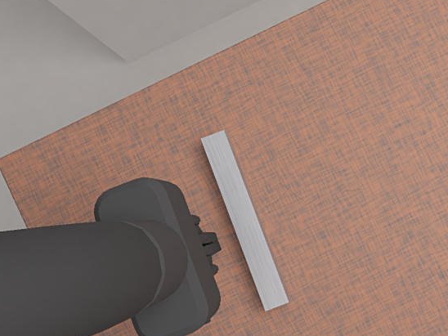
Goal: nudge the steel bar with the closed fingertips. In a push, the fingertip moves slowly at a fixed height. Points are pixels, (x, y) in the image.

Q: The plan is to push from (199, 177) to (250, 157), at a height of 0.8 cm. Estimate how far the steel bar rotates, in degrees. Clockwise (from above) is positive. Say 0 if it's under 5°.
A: 25
